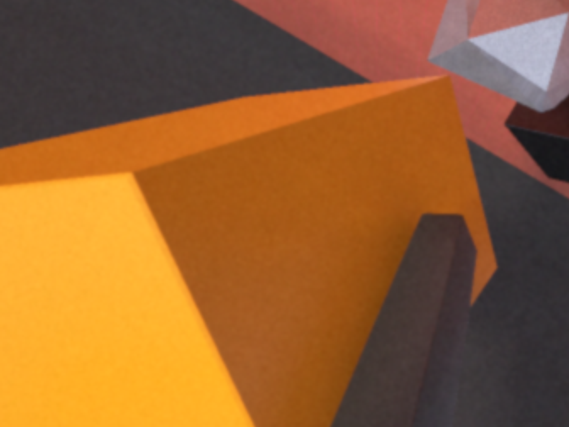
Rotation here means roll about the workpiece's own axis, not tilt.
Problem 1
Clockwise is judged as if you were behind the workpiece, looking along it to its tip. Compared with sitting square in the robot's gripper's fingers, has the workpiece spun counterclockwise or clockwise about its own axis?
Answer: Counterclockwise
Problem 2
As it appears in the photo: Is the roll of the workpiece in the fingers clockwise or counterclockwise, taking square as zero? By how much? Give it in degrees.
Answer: 7° counterclockwise
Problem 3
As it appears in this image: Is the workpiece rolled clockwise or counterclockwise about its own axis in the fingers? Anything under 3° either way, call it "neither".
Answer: Counterclockwise
